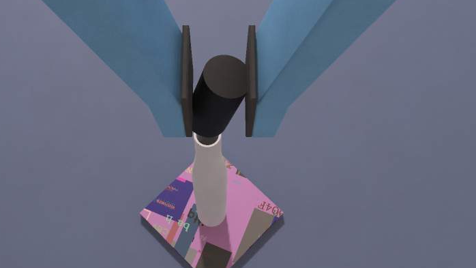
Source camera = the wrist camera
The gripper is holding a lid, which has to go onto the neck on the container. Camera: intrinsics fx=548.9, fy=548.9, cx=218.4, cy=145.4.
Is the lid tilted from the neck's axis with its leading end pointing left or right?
left
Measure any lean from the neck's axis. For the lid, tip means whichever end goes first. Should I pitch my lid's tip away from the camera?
Yes.
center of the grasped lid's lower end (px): [206, 117]
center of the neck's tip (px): [207, 134]
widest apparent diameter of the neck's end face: 28 px
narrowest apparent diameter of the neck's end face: 26 px
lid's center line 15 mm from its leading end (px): [217, 96]
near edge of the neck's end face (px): [208, 147]
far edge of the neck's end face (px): [206, 121]
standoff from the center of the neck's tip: 17 mm
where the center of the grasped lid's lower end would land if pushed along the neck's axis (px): [207, 136]
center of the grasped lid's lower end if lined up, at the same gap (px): [206, 115]
